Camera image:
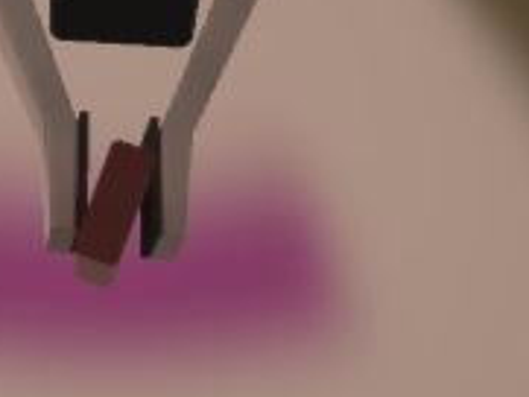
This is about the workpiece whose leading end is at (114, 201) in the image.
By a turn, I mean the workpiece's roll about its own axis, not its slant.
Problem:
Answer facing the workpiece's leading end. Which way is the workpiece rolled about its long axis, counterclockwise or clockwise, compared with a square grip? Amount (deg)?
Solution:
17° clockwise
